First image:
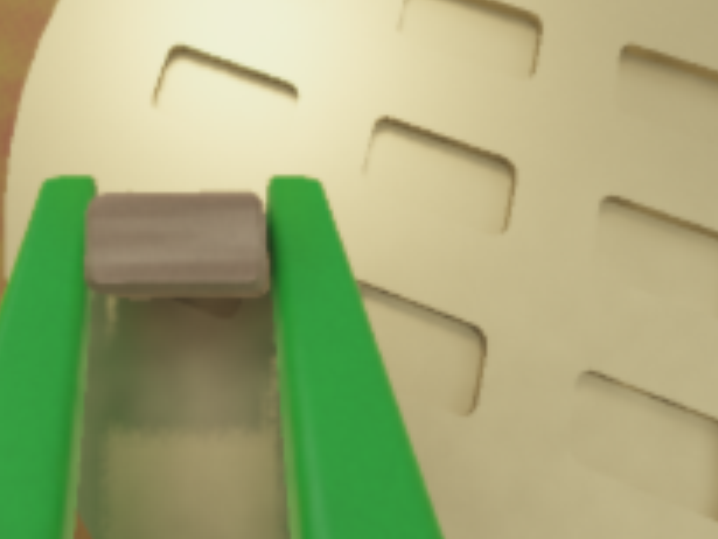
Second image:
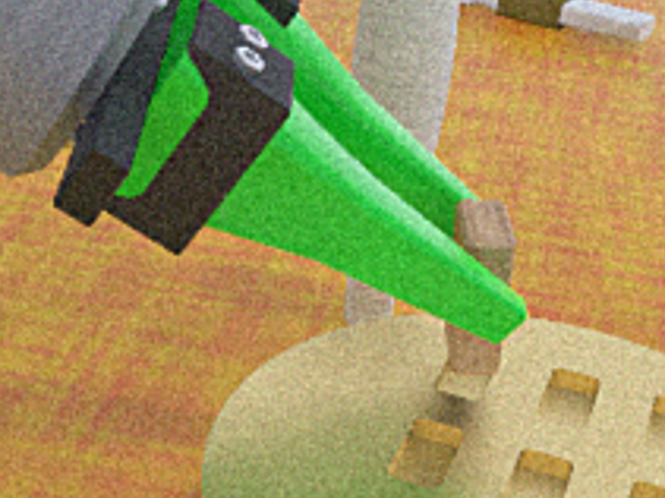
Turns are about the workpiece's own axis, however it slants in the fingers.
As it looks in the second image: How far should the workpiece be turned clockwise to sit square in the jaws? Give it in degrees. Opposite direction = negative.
0

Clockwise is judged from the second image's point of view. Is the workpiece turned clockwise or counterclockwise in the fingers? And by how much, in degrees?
0 deg

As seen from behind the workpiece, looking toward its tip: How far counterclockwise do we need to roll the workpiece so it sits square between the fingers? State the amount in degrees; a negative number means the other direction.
0

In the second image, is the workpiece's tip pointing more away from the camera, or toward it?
away
